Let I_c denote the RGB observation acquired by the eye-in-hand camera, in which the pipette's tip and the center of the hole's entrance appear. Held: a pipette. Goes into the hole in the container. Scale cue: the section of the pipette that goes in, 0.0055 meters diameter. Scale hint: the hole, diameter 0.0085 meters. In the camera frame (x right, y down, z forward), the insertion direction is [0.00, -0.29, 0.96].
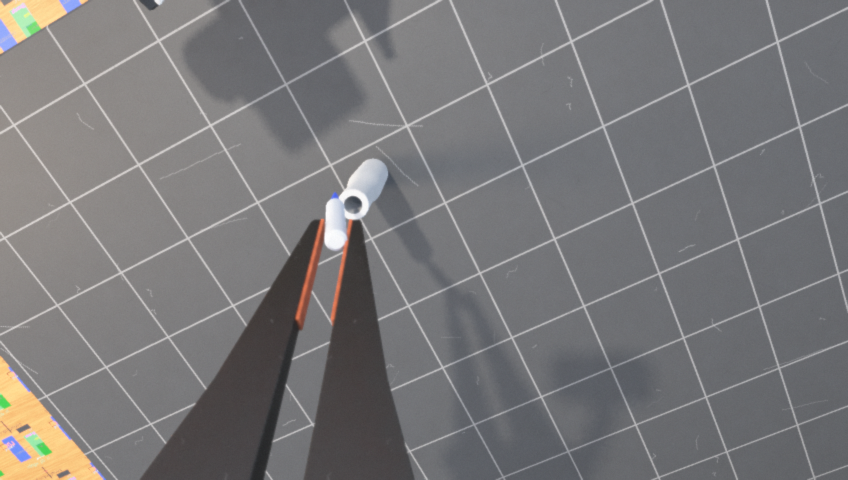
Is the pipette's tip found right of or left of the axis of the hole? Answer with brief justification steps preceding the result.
Tip at (335, 193), hole at (353, 204)
Gap along the axis ≈ 7.5 mm
Pushed straight in, it lands at (338, 190)
Its miss has a component of 14.3 px left
Scale that way ≈ 2.24 px/mm
Offset = 14.3 / 2.24 = 6.4 mm
Answer: left
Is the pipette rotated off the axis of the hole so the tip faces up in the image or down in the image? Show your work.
Tip at (335, 193)
50 mm back along its center line: (335, 228)
If it were straight, that would be at (308, 223)
The difference has a component of 5.5 px down in the image
At about 2.92 px/mm, that's 5.5 / 2.92 = 1.9 mm
Its tail end leans asin(1.9 / 50) = 2° that way, so its tip points up in the image
Answer: up
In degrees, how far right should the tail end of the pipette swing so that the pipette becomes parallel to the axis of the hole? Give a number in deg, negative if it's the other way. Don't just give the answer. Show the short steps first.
Tip at (335, 193)
50 mm back along its center line: (335, 228)
If it were straight, that would be at (308, 223)
The difference has a component of 26.6 px right
At about 3.02 px/mm, that's 26.6 / 3.02 = 8.8 mm
Its tail end leans asin(8.8 / 50) = 10° that way, so its tip points left
Answer: -10
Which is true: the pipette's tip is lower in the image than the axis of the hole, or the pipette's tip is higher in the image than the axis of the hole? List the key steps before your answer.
Tip at (335, 193), hole at (353, 204)
Gap along the axis ≈ 7.5 mm
Pushed straight in, it lands at (338, 190)
Its miss has a component of 14.8 px up in the image
Scale that way ≈ 2.2 px/mm
Offset = 14.8 / 2.2 = 6.7 mm
Answer: higher
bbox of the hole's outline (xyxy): [343, 195, 362, 214]
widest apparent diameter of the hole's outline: 19 px
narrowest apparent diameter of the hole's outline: 18 px
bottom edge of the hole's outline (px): (353, 214)
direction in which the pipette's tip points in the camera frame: [-0.18, -0.32, 0.93]
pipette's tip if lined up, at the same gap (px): (350, 208)
